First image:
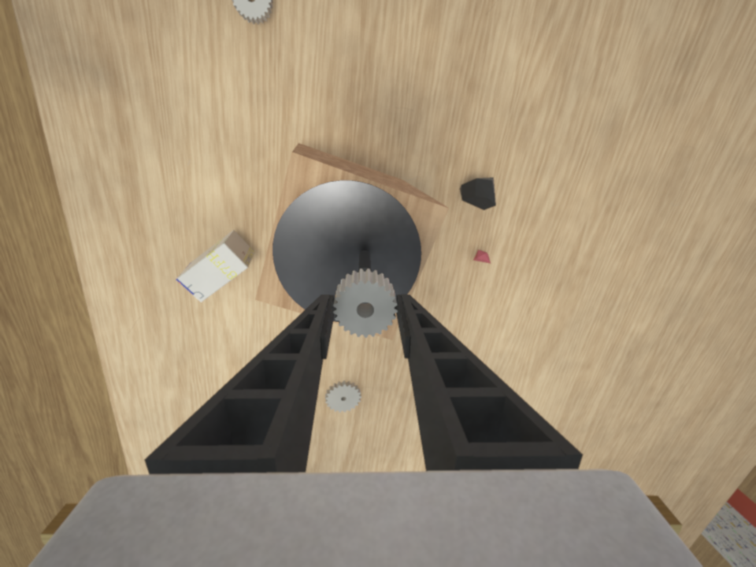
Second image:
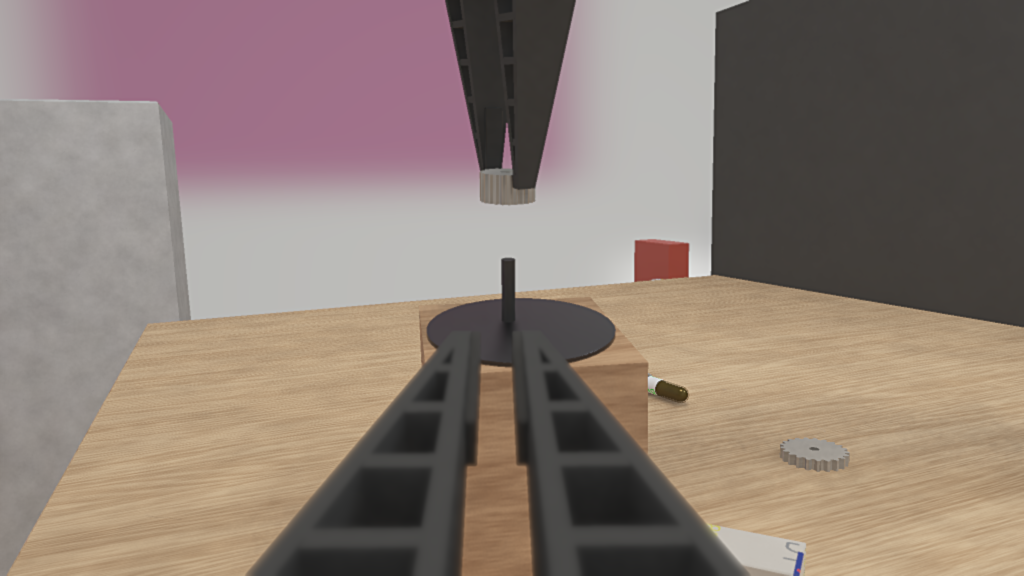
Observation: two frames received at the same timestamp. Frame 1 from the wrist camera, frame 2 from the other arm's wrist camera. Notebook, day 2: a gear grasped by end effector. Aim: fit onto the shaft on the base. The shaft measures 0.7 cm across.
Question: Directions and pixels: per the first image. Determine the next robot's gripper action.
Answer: It's lined up and straight, so push it straight on.
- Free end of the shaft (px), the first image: (364, 273)
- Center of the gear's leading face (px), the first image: (365, 296)
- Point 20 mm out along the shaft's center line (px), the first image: (364, 288)
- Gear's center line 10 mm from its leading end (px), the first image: (365, 306)
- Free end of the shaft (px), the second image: (508, 259)
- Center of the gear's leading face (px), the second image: (507, 200)
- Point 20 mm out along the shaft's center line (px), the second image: (508, 219)
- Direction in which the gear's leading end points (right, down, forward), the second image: [0.00, 0.96, 0.29]
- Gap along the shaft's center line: 29 mm
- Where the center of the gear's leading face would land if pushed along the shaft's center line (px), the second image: (507, 259)
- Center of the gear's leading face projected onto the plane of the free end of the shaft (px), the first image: (365, 273)
